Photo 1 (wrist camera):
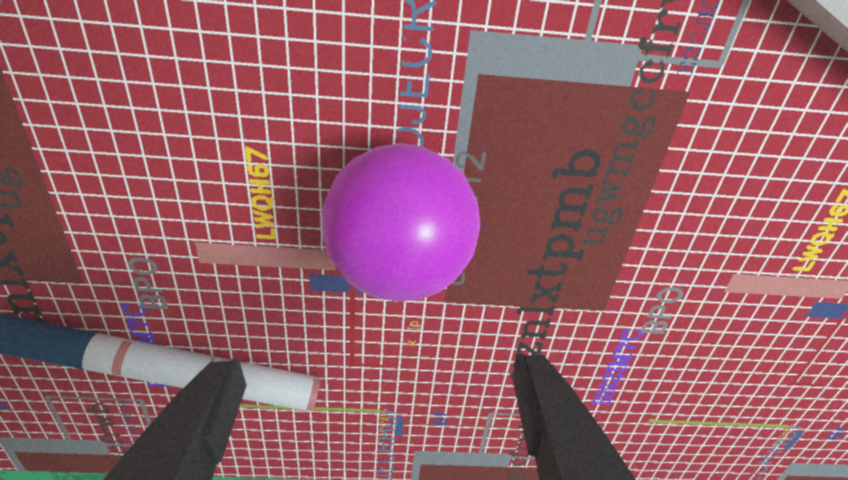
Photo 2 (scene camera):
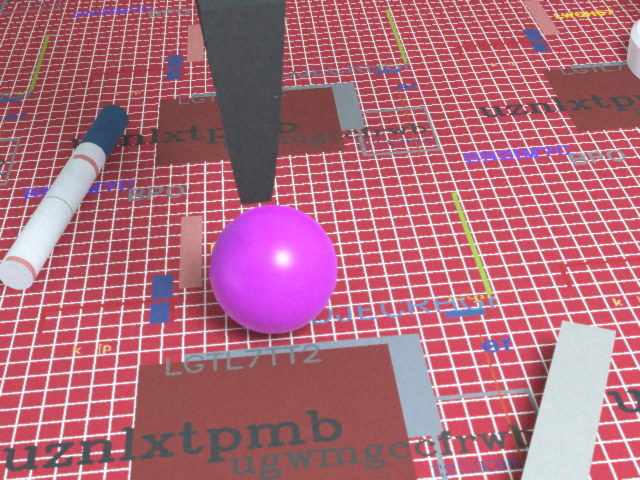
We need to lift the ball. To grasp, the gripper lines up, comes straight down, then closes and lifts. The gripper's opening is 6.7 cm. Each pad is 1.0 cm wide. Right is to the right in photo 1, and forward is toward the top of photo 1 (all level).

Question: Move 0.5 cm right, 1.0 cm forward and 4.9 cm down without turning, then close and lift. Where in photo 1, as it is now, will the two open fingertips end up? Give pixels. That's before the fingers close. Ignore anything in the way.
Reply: [295, 229] and [505, 225]

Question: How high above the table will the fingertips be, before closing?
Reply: 3.1 cm

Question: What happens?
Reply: It's held firmly, and lifts cleanly.

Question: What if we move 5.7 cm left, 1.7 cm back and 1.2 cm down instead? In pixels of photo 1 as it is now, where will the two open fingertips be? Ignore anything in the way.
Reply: [66, 381] and [302, 376]

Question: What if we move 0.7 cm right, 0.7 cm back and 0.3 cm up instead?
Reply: [274, 399] and [541, 394]

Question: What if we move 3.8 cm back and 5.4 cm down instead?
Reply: [303, 328] and [479, 324]

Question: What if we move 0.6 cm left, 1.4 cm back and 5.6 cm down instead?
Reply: [279, 275] and [467, 271]

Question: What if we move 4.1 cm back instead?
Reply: [272, 465] and [499, 460]

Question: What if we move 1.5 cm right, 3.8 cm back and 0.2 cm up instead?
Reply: [320, 465] and [553, 460]

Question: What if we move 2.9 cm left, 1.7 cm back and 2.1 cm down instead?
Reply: [176, 354] and [399, 350]
